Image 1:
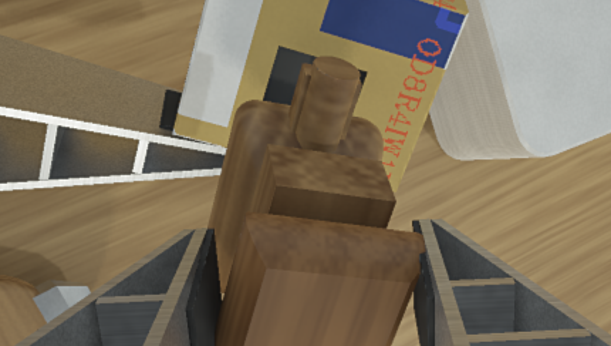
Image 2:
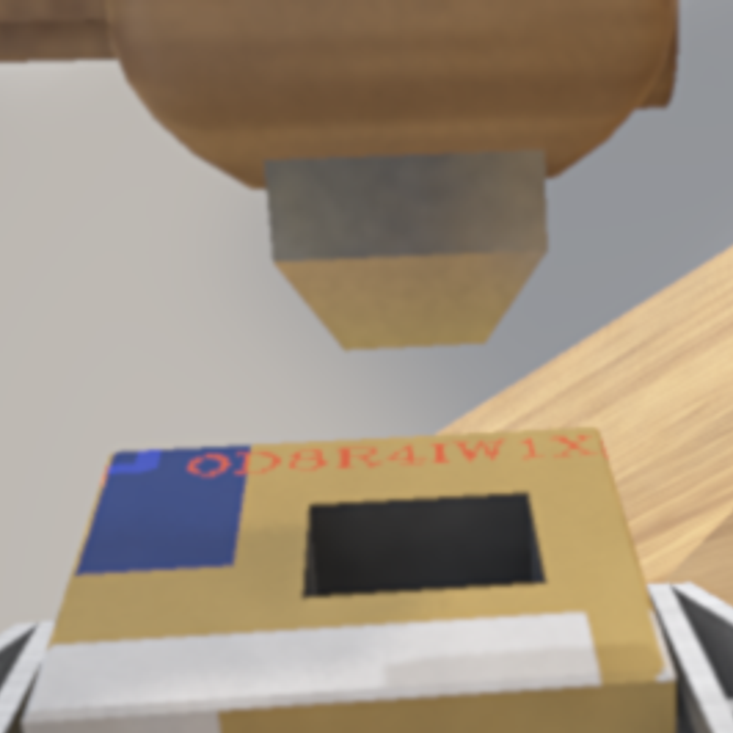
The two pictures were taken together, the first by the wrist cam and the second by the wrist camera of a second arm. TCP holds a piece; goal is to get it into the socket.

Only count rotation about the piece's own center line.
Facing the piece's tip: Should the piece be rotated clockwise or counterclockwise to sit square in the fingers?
Clockwise

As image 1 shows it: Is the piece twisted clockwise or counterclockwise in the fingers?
Clockwise
